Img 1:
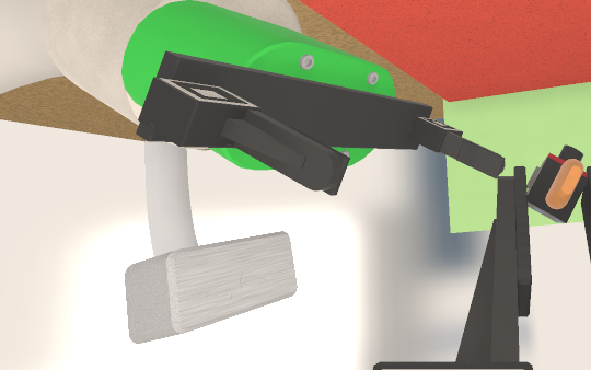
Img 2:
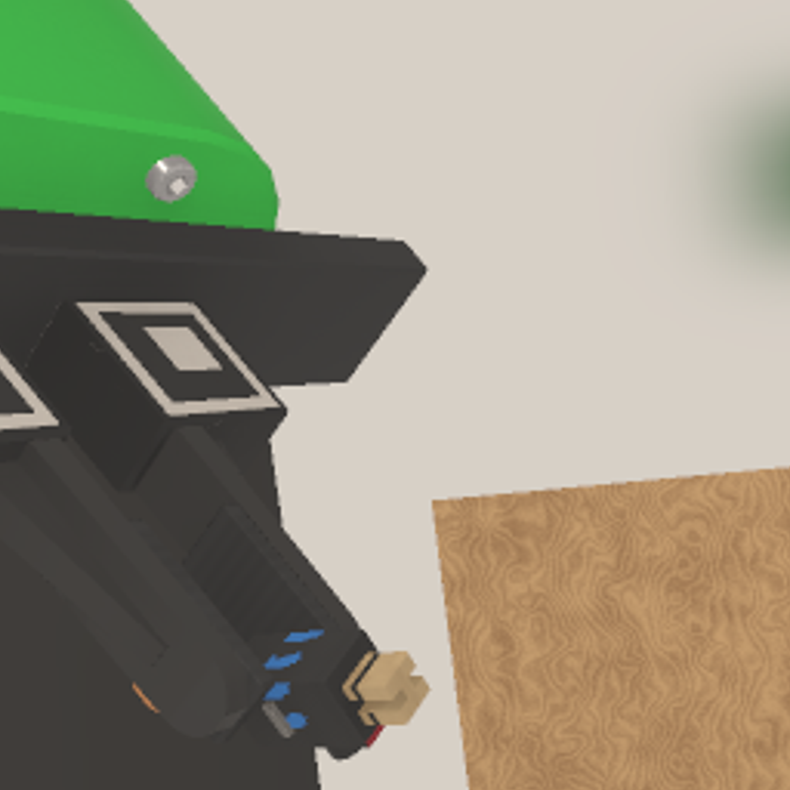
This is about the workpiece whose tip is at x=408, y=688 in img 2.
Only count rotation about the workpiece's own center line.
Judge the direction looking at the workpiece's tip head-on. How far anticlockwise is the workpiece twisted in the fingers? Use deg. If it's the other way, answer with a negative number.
29
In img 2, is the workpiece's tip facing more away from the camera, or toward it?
toward
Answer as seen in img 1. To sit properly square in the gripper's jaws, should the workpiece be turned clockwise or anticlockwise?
anticlockwise
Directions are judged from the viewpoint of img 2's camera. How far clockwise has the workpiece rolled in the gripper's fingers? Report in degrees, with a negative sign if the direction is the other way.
-29
